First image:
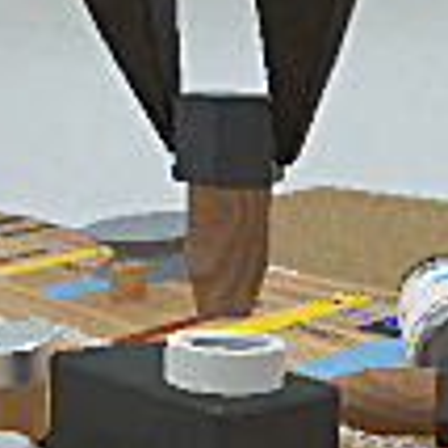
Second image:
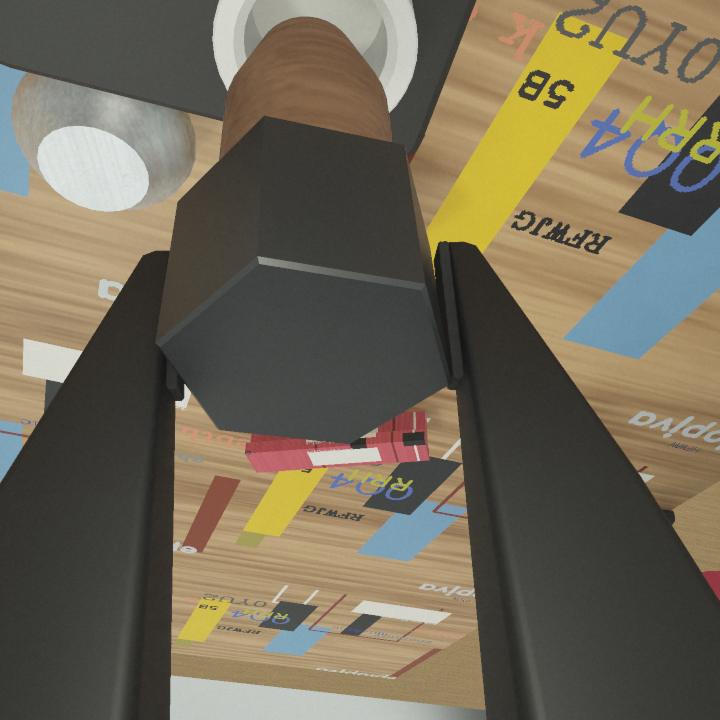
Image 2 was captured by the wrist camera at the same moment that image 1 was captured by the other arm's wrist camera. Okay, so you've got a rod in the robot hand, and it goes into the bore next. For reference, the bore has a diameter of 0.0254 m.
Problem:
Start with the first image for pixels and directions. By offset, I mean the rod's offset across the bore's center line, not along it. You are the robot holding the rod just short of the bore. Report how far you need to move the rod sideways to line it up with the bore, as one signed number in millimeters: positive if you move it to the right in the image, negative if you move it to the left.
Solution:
+0.8 mm

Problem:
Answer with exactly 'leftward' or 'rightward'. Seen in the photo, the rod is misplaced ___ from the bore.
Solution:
leftward

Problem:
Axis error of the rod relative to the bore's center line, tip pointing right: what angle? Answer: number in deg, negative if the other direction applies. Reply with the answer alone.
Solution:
+1

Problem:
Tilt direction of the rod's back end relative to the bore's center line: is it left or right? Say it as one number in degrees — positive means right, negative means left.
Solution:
-1

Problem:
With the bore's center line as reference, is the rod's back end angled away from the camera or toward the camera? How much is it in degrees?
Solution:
5 deg toward

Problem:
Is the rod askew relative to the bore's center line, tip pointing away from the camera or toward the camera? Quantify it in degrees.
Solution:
5 deg away

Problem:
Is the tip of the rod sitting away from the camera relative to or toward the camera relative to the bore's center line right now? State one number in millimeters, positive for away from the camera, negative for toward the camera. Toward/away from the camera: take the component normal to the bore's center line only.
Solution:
+1.5
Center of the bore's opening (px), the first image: [226, 340]
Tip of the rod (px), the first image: [225, 312]
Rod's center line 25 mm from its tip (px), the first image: [227, 230]
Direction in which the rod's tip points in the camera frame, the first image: [-0.05, 0.97, 0.23]
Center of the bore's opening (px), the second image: [315, 50]
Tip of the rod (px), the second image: [306, 66]
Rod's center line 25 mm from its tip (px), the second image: [307, 155]
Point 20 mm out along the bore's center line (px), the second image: [313, 104]
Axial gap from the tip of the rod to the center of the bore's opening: 8.1 mm
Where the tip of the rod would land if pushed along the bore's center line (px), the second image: [307, 45]
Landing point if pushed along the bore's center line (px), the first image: [223, 339]

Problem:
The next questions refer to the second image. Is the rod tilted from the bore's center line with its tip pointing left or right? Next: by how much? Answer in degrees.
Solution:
2 deg left

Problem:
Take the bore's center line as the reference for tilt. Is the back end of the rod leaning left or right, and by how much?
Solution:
Right, 2°
